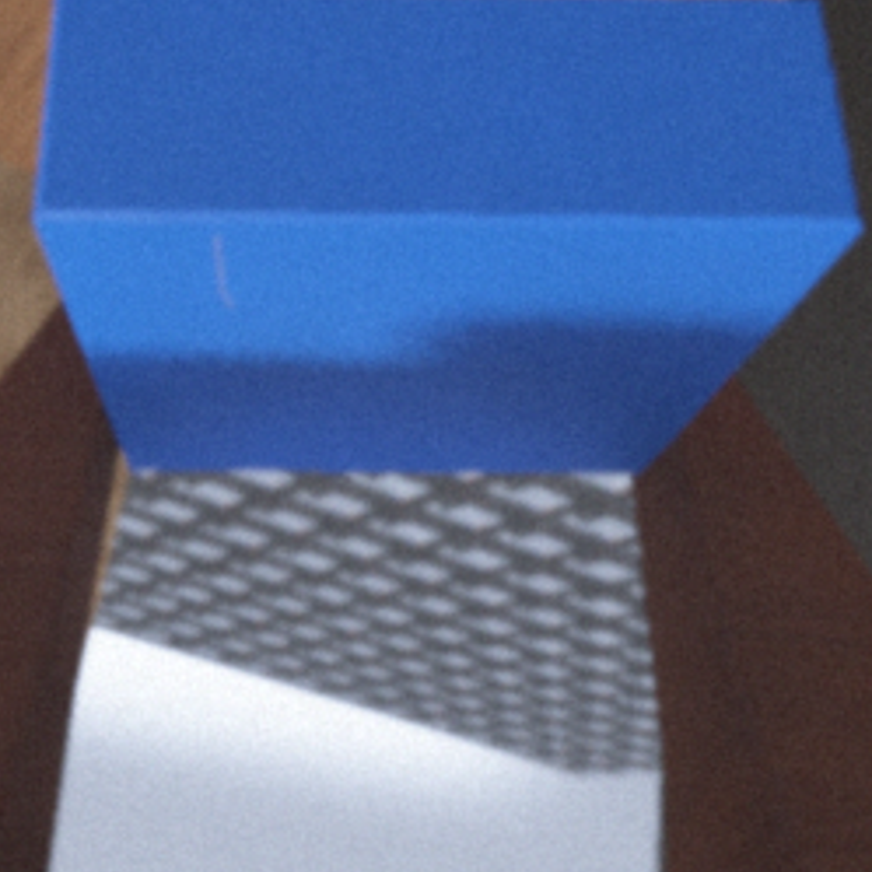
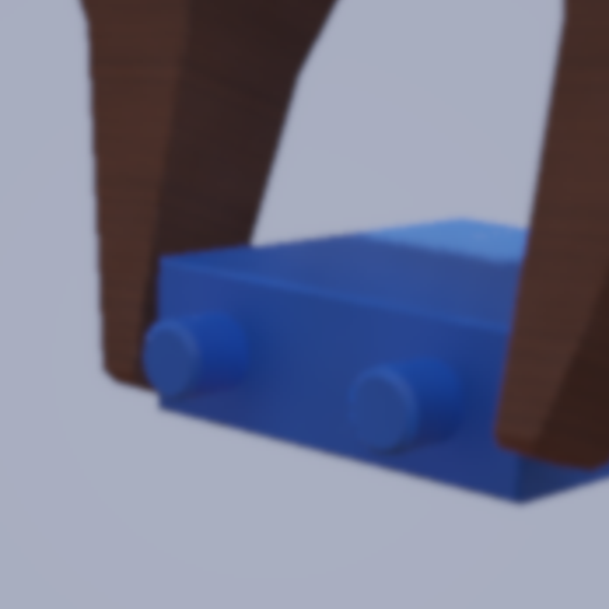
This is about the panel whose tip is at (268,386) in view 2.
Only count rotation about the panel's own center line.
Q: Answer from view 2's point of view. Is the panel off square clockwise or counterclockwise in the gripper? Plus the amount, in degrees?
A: 4 degrees clockwise
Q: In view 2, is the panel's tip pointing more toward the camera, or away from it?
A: Toward
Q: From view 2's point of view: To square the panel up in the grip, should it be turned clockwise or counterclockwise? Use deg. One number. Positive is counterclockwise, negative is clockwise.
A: +4
